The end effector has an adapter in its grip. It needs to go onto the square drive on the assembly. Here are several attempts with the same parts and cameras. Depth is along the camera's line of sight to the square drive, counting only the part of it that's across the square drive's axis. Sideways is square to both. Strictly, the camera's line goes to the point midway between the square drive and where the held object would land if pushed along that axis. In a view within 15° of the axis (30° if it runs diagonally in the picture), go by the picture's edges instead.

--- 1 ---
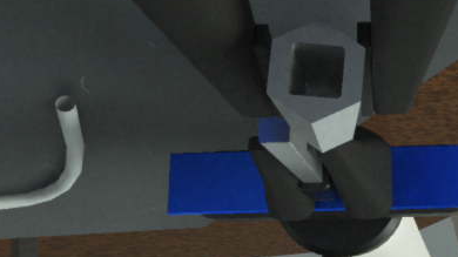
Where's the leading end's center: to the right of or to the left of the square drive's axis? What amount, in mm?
Right, 10.6 mm

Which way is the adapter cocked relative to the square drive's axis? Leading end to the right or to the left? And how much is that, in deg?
Left, 4°

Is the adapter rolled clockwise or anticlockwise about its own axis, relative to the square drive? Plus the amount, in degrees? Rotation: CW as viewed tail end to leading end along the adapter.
Clockwise, 6°

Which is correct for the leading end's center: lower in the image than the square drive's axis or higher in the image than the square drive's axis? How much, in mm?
Higher, 1.4 mm

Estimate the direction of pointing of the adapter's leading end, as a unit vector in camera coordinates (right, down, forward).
[-0.07, 0.13, 0.99]

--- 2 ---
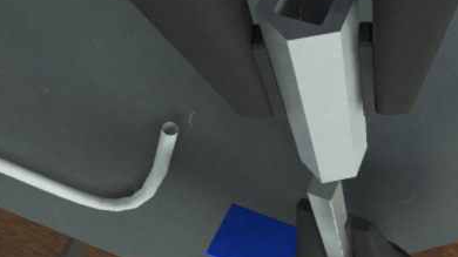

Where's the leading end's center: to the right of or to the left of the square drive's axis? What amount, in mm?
Right, 3.7 mm

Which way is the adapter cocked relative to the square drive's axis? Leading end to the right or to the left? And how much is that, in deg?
0°

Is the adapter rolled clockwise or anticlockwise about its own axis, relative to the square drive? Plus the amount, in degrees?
Anticlockwise, 3°

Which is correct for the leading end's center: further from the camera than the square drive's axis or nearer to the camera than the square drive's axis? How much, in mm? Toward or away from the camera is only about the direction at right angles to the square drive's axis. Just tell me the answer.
Nearer, 3.1 mm

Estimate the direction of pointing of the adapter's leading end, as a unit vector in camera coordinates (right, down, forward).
[0.00, 0.46, 0.89]

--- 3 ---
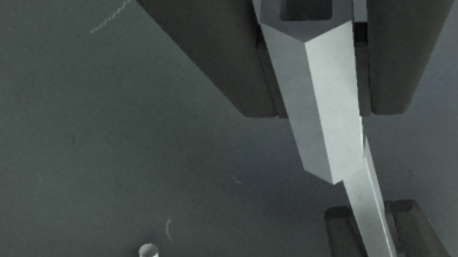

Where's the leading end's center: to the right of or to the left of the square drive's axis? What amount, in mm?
Left, 3.7 mm

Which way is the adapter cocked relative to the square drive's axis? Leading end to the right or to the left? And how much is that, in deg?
Left, 4°

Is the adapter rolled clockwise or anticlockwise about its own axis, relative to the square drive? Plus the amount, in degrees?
0°

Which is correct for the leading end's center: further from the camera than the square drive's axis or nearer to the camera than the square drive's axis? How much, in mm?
Nearer, 1.5 mm

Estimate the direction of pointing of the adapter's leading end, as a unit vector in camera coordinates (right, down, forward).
[0.00, 0.46, 0.89]

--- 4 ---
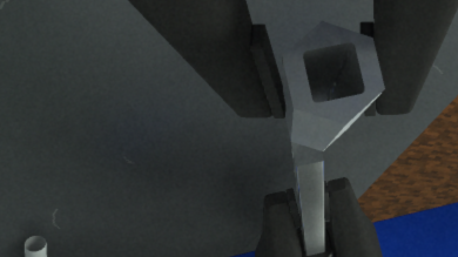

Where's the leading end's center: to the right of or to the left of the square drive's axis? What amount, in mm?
Right, 2.2 mm

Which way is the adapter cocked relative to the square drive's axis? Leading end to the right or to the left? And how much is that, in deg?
Left, 3°

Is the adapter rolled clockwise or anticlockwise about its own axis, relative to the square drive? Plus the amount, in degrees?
Anticlockwise, 1°

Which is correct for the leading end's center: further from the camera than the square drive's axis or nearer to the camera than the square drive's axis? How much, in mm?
Further, 0.4 mm

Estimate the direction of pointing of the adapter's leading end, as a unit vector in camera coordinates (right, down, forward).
[-0.16, 0.12, 0.98]

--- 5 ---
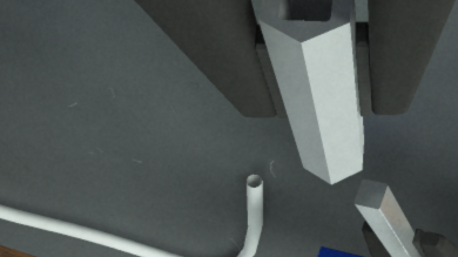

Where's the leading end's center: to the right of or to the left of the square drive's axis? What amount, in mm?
Left, 3.0 mm

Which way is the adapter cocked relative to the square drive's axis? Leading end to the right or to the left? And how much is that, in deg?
Left, 14°

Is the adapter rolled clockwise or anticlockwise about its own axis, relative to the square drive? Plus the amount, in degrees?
Anticlockwise, 15°

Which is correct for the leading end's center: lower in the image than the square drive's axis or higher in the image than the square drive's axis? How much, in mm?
Higher, 1.4 mm

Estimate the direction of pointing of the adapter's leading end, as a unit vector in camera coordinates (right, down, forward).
[0.00, 0.46, 0.89]

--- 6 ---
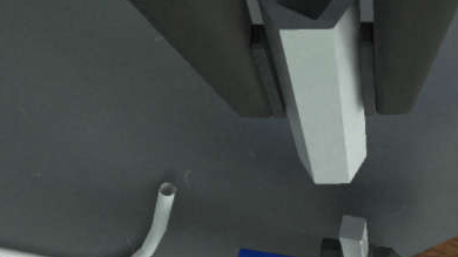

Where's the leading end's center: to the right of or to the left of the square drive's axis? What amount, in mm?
Left, 1.6 mm

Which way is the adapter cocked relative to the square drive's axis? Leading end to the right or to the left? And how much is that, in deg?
Left, 1°

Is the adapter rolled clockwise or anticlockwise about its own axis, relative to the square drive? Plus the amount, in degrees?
Clockwise, 19°

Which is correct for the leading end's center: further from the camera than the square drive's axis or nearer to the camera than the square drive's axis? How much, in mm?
Further, 1.1 mm

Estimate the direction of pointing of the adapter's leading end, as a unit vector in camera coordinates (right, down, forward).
[0.00, 0.49, 0.87]

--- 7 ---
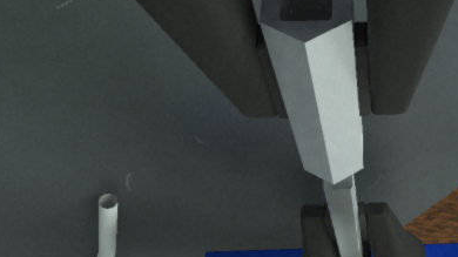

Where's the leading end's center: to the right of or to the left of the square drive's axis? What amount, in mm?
0.0 mm

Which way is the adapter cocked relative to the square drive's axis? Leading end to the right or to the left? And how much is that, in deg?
0°

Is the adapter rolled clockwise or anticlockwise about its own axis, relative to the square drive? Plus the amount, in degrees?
0°

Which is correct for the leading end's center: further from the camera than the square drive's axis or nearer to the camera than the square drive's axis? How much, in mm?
0.0 mm

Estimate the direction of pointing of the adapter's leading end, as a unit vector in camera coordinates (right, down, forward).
[0.00, 0.46, 0.89]

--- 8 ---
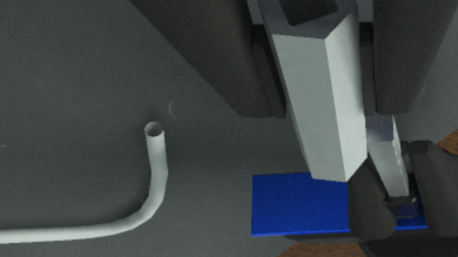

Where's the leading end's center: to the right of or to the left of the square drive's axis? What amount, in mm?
Left, 10.6 mm

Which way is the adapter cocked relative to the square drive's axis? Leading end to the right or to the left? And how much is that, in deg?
Left, 9°

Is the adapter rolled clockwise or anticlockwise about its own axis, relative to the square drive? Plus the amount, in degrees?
Anticlockwise, 22°

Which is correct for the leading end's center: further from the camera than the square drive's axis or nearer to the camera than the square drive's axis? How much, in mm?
Nearer, 1.4 mm

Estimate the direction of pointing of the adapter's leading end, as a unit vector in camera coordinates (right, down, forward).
[0.00, 0.46, 0.89]
